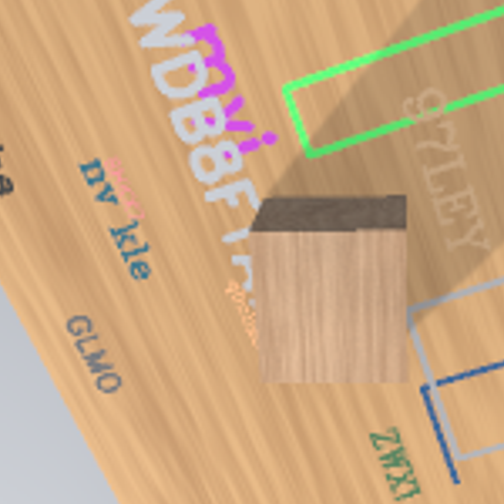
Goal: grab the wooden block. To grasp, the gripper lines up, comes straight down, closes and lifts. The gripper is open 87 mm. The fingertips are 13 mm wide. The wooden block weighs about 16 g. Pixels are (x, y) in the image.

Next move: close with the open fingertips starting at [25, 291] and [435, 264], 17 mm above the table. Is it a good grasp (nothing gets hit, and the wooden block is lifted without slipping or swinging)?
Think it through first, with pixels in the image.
Way in: clear.
The fingers overlap it by 9 mm from their tips.
Width at the pads: 31 mm
Once gripped, the pads press on it head-on.
Weight: about 16 g
Center of mass: [334, 288], 5 mm horizontally from the middle of where it's gripped
The pads can hold that.
Answer: Yes
